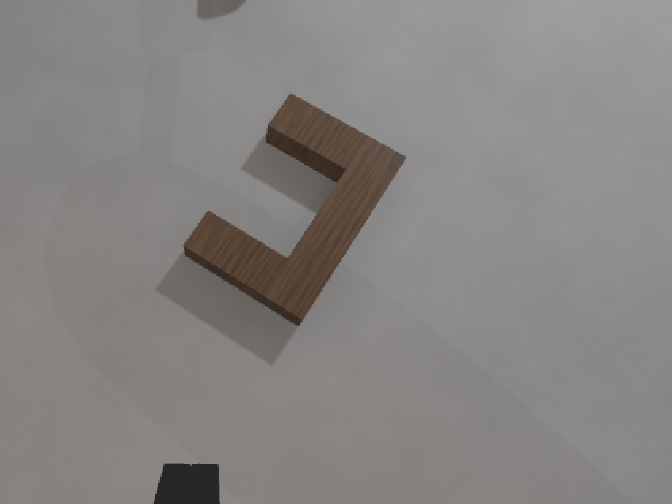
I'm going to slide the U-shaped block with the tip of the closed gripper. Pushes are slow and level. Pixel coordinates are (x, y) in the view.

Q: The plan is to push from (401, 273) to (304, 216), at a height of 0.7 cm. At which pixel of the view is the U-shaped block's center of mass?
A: (305, 214)

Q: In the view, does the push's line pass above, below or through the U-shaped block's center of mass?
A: Through it

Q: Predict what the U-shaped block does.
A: It slides along with almost no turn.
